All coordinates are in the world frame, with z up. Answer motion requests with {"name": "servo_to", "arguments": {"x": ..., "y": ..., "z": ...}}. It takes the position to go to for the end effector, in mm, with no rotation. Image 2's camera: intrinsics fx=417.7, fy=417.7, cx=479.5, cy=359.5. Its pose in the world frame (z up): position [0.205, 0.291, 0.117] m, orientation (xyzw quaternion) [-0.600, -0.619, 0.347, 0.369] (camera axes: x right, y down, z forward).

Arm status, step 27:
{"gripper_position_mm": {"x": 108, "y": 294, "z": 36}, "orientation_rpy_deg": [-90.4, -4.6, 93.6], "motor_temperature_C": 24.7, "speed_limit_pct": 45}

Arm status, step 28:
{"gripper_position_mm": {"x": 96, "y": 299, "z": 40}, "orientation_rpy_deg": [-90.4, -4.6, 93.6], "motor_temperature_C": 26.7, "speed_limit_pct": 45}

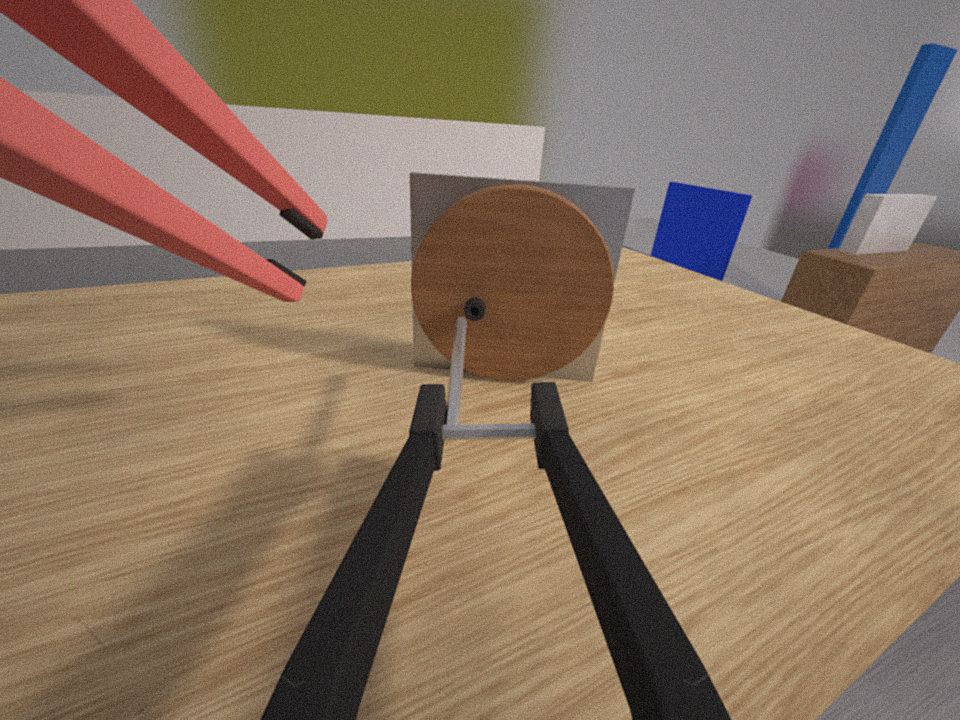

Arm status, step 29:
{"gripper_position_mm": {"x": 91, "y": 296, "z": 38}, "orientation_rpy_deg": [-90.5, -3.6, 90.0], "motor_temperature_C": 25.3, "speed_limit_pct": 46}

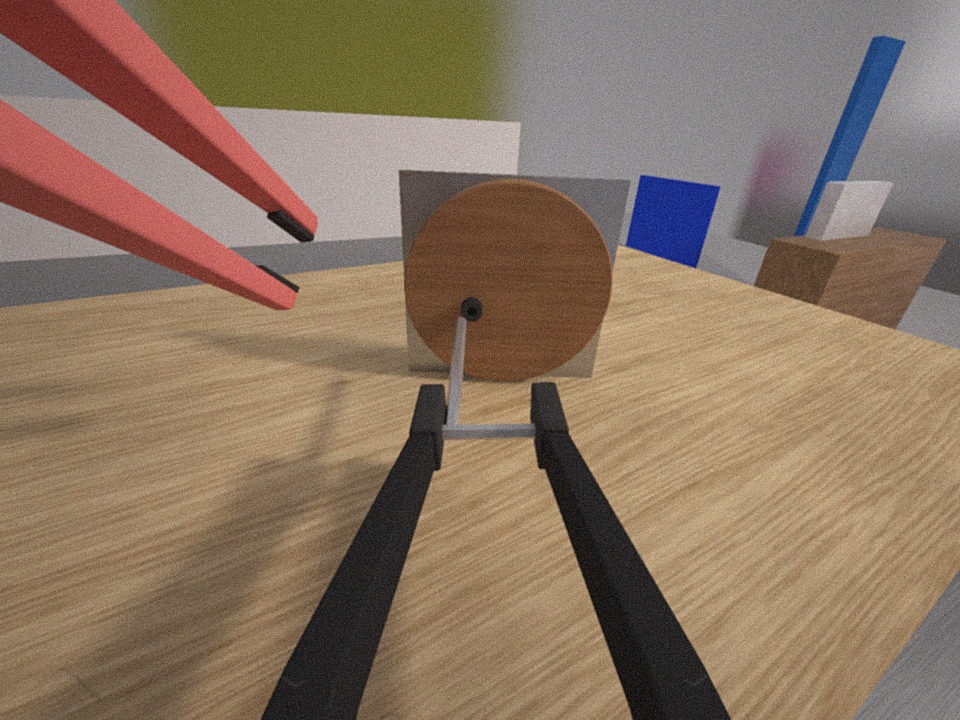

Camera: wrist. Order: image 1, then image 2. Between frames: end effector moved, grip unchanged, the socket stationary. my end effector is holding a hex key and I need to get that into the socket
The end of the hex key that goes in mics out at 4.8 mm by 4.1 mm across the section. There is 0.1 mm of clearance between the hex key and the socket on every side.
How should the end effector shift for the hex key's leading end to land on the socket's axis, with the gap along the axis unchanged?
{"name": "servo_to", "arguments": {"x": 91, "y": 300, "z": 40}}
